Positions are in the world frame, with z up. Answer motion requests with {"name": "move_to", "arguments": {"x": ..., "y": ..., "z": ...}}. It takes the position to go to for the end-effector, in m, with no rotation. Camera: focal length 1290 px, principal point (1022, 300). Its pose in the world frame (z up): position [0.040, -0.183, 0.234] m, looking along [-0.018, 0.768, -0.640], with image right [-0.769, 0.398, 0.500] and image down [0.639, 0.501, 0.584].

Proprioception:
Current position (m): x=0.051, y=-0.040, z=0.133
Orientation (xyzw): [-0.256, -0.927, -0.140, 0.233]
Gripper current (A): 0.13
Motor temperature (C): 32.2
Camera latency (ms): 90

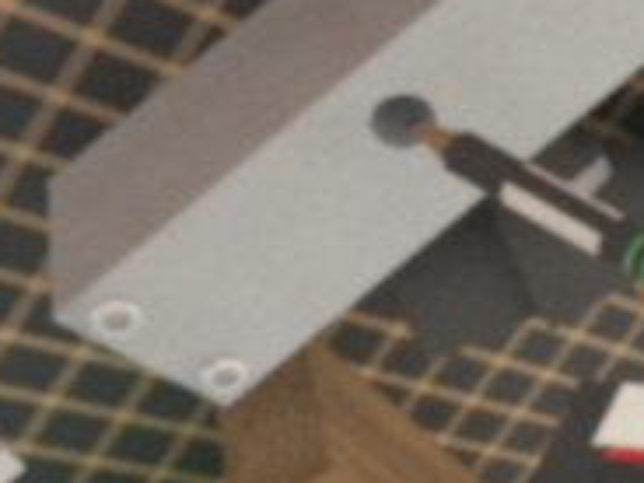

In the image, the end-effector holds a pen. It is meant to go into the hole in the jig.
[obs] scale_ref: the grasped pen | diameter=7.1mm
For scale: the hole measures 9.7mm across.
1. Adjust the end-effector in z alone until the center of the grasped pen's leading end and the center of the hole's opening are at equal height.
{"name": "move_to", "arguments": {"x": 0.051, "y": -0.040, "z": 0.130}}
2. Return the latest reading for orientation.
[-0.256, -0.927, -0.140, 0.233]
